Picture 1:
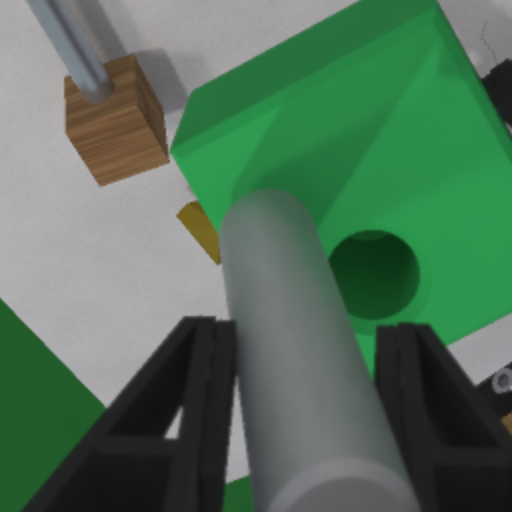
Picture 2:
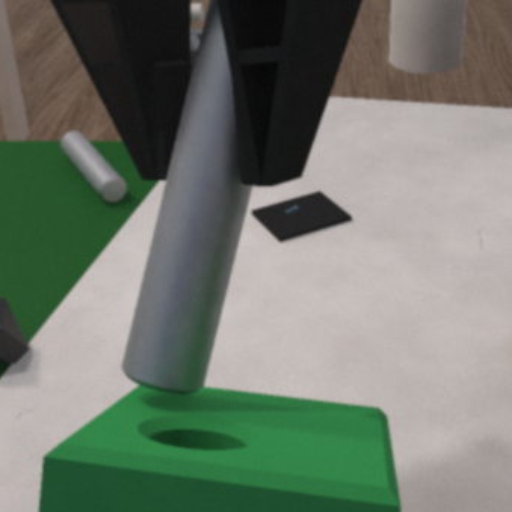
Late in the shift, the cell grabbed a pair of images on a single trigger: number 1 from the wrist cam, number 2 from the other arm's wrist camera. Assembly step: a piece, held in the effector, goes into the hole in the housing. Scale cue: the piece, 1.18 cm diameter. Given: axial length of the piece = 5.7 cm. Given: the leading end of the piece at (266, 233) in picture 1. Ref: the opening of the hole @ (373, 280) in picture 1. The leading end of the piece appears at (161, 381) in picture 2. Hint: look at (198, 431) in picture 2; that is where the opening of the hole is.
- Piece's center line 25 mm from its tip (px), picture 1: (290, 330)
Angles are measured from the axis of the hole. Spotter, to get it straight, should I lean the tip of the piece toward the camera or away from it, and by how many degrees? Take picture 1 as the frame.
Toward the camera, 4°
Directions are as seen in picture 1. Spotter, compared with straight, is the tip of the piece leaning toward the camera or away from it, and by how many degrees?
Away from the camera, 4°
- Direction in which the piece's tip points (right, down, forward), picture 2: [-0.24, 0.97, 0.03]
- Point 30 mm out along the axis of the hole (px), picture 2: (219, 186)
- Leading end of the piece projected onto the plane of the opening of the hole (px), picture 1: (267, 223)
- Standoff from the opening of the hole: 2.7 mm
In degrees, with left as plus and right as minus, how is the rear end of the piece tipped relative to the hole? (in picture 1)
-9°
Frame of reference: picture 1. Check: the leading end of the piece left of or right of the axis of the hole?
Left
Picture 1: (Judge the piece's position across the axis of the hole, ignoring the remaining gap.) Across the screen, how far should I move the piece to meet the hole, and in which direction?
13.4 mm to the right
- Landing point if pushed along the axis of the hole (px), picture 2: (159, 400)
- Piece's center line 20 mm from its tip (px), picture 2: (195, 242)
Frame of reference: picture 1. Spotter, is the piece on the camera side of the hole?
Yes
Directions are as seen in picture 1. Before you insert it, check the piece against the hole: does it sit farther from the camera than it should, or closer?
Closer
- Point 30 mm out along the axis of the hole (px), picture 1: (387, 430)
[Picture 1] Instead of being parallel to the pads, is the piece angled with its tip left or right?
Left
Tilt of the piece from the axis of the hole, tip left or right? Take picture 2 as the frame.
Left
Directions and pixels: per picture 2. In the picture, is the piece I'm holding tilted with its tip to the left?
Yes
